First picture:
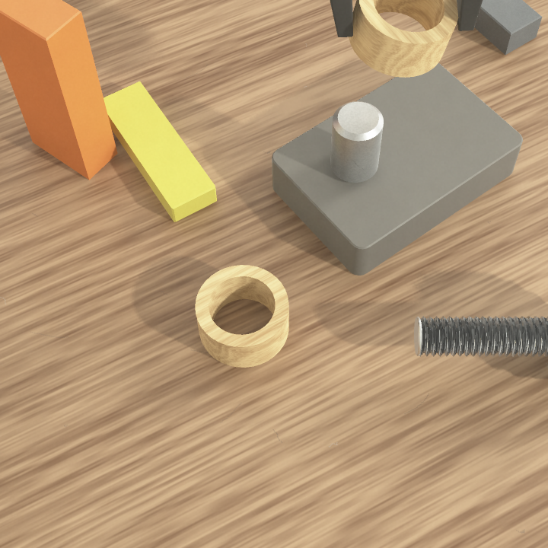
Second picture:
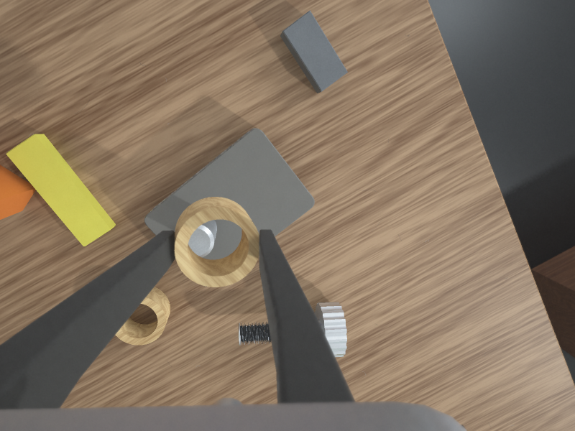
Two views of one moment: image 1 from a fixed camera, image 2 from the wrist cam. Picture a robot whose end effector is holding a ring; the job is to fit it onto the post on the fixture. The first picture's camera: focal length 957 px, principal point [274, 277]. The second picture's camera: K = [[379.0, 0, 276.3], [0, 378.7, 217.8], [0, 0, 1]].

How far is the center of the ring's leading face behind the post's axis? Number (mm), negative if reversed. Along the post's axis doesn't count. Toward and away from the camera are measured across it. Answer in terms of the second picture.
-17
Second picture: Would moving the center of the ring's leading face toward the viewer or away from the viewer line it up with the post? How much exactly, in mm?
17 mm away
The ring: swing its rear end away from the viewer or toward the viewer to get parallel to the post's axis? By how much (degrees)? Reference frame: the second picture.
0 degrees
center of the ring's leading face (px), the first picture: [396, 38]
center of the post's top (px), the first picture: [358, 117]
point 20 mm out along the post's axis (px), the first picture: [361, 83]
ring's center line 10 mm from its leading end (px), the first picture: [402, 20]
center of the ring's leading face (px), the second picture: [214, 234]
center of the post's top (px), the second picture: [195, 242]
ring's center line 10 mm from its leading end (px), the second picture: [216, 241]
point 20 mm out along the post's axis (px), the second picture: [191, 254]
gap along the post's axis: 30 mm
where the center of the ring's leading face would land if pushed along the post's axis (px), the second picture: [218, 218]
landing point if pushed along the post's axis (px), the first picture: [389, 92]
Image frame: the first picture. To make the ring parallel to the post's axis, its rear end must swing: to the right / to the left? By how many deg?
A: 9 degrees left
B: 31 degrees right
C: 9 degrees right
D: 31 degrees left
A
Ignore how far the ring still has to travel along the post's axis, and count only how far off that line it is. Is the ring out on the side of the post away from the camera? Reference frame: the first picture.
Yes
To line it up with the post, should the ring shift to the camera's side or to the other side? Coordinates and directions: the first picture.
the camera's side
